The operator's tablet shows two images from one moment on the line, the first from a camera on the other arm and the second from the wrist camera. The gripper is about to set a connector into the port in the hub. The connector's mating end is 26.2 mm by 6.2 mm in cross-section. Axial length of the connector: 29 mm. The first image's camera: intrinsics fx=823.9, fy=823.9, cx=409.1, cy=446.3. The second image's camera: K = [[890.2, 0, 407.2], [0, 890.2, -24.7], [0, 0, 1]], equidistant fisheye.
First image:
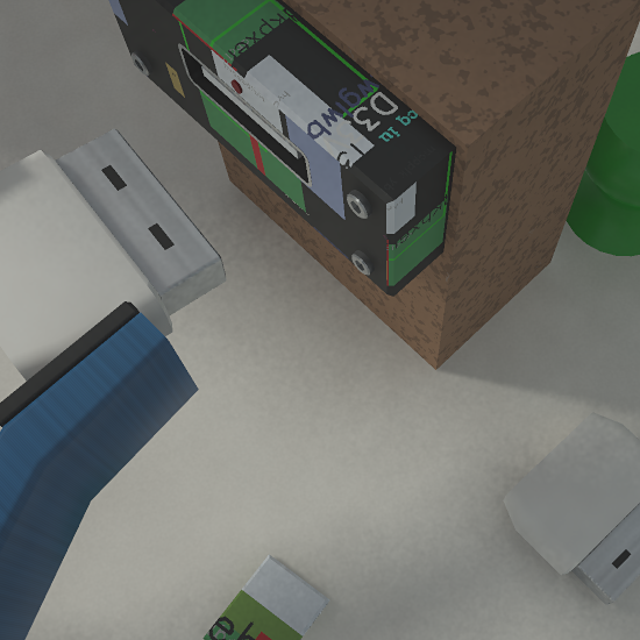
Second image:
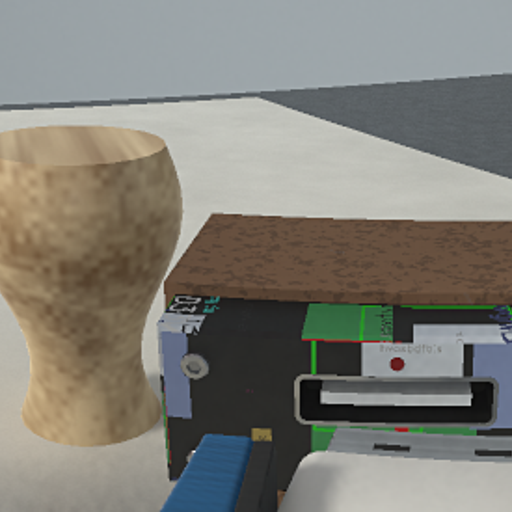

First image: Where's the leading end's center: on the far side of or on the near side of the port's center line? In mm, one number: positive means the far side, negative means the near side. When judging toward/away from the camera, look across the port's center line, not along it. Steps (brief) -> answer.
The first image: leading end at (171, 203), port at (245, 115)
The second image: leading end at (443, 455), port at (396, 402)
Let g be the gap along the axis, d the offset away from the first image's camera, and s the offset downward in the first image
s ≈ 3.1 mm
In the first image it looks 15.6 mm out along the axis: 0.95 g + 0.33 d = 15.6
In the second image it looks 5.6 mm across the axis (right is positive): -0.59 d + 0.8 s = 5.6
Solving: g = 18.3 mm, d = -5.3 mm
Final answer: -5.3
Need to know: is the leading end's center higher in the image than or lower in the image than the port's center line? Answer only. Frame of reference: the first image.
Lower
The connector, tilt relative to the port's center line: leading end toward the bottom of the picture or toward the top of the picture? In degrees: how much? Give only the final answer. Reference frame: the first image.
8° down
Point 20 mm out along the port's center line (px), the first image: (141, 197)
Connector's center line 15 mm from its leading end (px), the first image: (76, 258)
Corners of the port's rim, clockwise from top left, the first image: (180, 45), (305, 156), (309, 185), (191, 78)
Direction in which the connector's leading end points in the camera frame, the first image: [0.78, -0.57, 0.26]
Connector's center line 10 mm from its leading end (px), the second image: (438, 496)
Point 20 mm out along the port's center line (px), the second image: (397, 479)
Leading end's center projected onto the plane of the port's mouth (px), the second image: (436, 387)
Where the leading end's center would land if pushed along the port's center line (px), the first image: (268, 127)
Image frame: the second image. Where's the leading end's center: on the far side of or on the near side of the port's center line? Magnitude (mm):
2.0 mm to the near side
